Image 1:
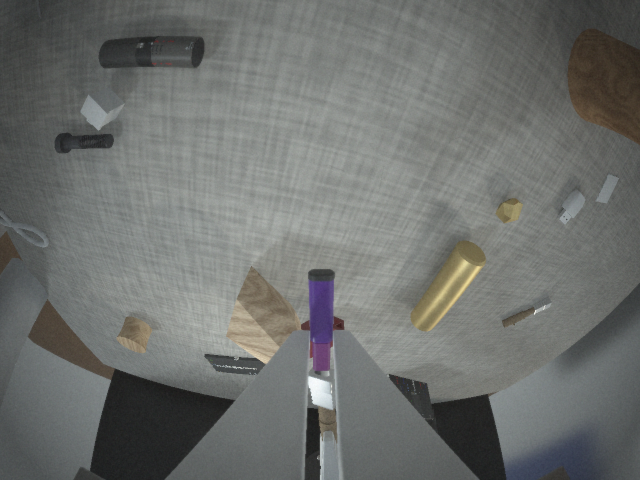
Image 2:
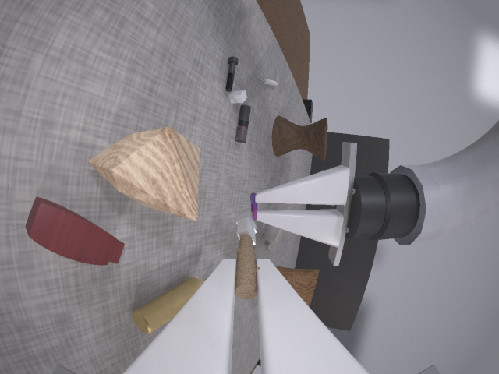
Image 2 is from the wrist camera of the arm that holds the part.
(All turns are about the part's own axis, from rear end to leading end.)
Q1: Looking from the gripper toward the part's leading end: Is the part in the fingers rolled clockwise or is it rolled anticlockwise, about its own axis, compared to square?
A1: anticlockwise
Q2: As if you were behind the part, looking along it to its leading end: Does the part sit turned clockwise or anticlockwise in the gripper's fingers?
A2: anticlockwise
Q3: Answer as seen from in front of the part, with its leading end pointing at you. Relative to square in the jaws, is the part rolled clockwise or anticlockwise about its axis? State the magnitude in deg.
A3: 27° clockwise
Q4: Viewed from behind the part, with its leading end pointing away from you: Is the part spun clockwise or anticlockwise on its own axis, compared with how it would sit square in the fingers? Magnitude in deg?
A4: 27° anticlockwise
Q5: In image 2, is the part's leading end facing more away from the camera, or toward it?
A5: away
